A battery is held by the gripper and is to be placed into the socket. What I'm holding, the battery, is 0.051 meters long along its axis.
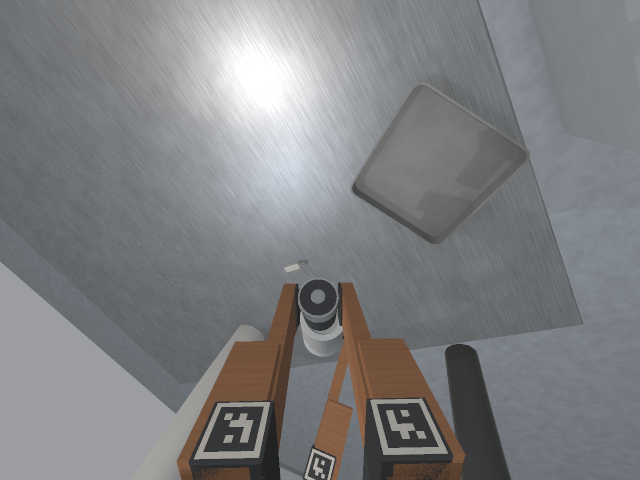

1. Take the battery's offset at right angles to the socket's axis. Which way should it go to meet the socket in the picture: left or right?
Right
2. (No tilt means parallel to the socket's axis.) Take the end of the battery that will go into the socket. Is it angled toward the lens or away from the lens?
Away from the lens
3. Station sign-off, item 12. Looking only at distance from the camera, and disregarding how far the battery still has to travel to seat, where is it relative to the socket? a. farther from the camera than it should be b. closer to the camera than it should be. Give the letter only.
b
